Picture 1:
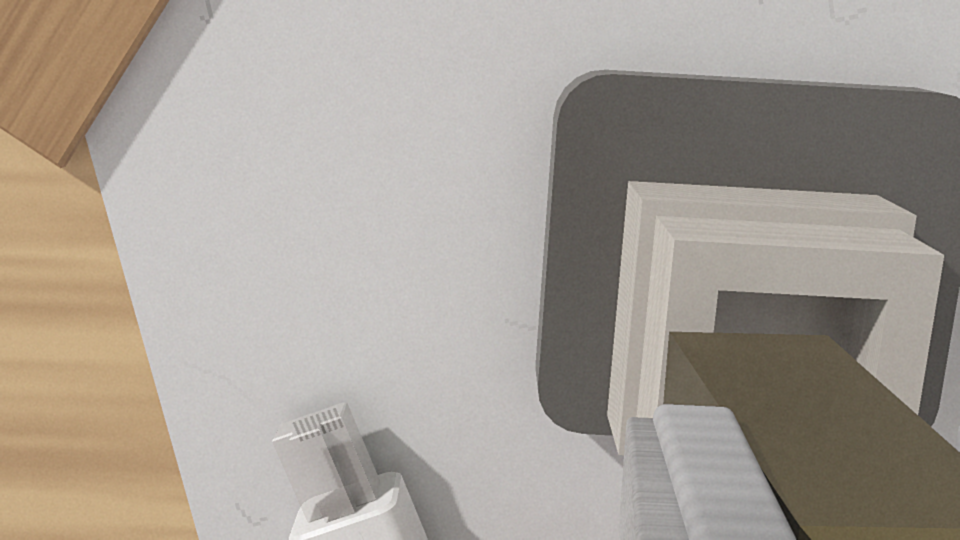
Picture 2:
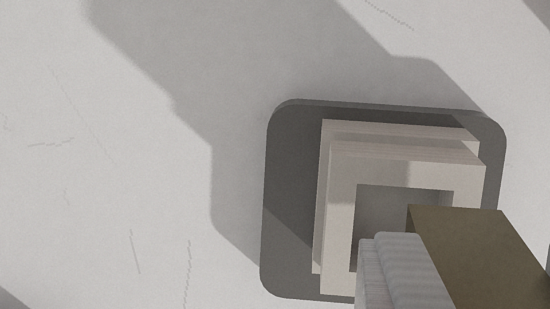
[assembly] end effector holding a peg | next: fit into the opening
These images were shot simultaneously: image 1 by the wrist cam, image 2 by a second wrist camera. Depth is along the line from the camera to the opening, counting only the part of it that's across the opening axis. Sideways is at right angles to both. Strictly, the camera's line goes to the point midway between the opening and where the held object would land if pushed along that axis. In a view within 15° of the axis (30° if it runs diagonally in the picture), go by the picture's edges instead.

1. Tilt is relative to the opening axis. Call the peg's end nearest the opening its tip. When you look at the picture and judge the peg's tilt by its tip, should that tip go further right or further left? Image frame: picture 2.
The tip should go further left.

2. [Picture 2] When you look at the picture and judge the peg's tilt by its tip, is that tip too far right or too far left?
The tip is too far right.

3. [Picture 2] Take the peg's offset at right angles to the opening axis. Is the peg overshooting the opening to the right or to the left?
right
